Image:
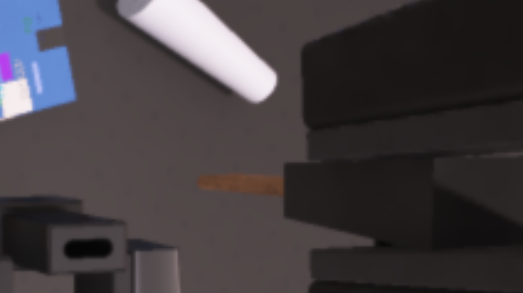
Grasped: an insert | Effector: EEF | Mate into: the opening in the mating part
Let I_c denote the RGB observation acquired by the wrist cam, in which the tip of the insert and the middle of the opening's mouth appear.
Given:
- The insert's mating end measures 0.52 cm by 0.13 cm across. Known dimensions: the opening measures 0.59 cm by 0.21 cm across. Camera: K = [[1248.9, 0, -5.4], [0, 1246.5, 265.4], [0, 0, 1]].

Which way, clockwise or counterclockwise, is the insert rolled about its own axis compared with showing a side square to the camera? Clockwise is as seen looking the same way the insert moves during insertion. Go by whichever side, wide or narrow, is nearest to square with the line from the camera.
Counterclockwise
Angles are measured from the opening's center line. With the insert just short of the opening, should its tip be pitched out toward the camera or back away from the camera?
Back away from the camera
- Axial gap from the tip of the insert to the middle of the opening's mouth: 23.3 mm
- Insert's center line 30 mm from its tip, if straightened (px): (413, 197)
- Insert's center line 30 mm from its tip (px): (424, 198)
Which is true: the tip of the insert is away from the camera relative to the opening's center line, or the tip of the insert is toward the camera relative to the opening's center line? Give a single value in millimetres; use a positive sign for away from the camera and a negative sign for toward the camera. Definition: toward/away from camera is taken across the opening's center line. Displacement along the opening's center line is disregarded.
+2.6
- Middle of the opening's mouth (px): (88, 248)
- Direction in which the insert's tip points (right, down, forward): [-0.33, -0.11, 0.94]
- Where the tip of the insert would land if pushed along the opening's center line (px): (123, 172)
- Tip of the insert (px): (220, 181)
